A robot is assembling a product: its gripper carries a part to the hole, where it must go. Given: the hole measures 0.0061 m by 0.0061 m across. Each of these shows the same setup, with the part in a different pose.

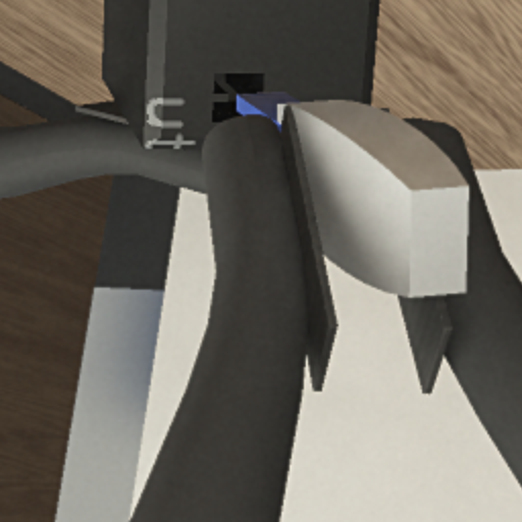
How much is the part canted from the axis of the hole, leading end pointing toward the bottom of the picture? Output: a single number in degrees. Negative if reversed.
0.1
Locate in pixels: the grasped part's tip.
x=259, y=116
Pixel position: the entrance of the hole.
x=238, y=98
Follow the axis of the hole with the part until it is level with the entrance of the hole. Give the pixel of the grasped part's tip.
x=238, y=96
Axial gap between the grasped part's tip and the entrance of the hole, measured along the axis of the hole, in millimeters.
12 mm

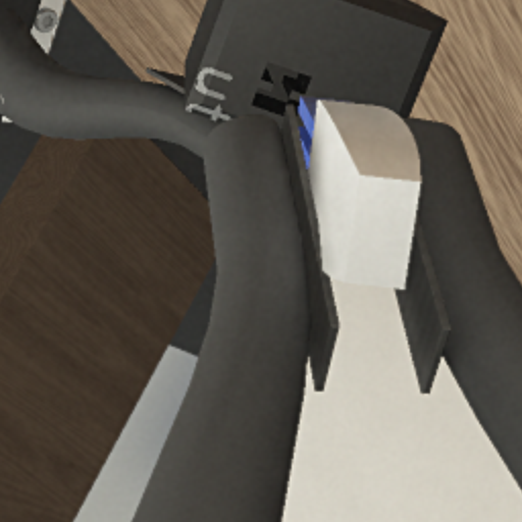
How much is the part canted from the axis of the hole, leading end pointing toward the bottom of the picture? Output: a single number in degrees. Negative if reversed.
0.0
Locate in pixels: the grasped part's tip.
x=321, y=121
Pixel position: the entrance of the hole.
x=281, y=91
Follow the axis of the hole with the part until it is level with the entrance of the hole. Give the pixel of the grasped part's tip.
x=303, y=88
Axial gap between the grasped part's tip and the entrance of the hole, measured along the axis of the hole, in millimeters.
Can't tell exactly from nearly end-on: about 10 to 28 mm. A look from the side would settle it.
